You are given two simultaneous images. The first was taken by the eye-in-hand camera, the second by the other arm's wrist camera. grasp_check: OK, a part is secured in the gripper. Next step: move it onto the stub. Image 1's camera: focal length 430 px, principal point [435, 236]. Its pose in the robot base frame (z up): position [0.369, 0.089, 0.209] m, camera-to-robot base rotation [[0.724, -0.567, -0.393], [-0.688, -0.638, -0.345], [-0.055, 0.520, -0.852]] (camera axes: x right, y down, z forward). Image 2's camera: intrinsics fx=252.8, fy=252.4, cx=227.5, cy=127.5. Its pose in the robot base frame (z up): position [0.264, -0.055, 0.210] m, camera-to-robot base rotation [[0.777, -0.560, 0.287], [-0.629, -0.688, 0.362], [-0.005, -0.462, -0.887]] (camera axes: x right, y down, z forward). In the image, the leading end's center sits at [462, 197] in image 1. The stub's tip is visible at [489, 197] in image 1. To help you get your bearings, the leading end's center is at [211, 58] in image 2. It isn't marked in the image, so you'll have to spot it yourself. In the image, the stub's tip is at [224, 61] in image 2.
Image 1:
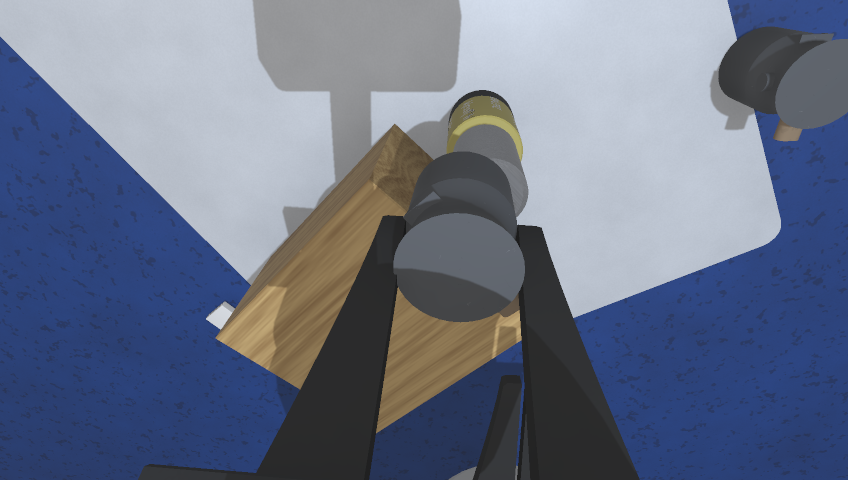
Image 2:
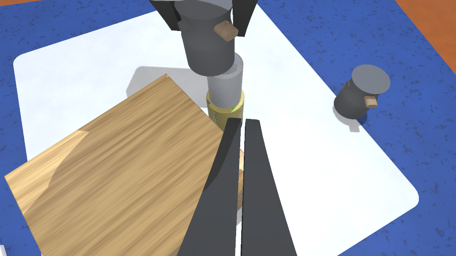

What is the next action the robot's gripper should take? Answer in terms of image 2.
Move the part 9 mm right and 2 mm closer to the camera. Then guide it straight on.
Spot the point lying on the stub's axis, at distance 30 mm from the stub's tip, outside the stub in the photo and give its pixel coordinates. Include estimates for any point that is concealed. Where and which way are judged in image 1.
[495, 247]
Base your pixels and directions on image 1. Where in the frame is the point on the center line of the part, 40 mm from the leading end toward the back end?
[458, 267]
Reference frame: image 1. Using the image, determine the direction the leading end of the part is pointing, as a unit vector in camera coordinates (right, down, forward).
[0.08, -0.50, 0.86]
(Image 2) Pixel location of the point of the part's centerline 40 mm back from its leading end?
[204, 2]
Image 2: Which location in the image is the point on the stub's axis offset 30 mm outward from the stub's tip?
[223, 24]
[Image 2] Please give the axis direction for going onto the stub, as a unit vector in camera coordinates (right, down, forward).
[0.01, 0.46, 0.89]
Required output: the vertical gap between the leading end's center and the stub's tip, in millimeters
2 mm
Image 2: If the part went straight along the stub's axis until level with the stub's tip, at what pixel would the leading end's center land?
[211, 60]
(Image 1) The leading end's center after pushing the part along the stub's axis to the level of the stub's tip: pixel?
[462, 195]
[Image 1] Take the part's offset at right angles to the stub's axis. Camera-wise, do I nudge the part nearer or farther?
farther
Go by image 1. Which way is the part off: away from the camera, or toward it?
toward
